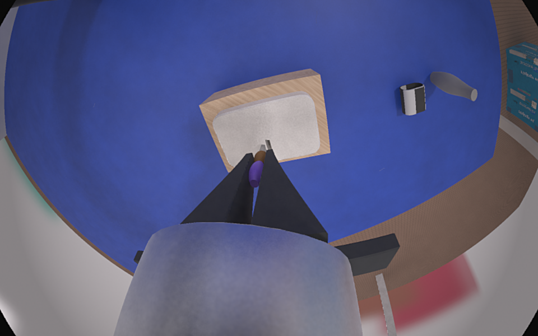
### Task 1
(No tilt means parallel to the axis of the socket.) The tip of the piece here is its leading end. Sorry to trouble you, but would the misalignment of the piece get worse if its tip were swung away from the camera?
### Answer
Yes
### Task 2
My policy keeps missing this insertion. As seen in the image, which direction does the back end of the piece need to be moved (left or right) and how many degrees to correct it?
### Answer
Right, 5 degrees
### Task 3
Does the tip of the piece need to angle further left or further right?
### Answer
Further left
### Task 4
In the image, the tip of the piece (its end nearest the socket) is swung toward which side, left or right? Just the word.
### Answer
right
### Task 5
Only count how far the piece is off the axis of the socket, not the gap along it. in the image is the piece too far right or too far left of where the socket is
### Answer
too far left
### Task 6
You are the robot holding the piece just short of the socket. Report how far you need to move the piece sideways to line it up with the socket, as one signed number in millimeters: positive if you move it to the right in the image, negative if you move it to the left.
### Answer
+2.5 mm
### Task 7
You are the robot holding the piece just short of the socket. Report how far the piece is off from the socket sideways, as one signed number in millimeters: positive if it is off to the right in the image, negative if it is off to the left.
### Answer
-2.5 mm
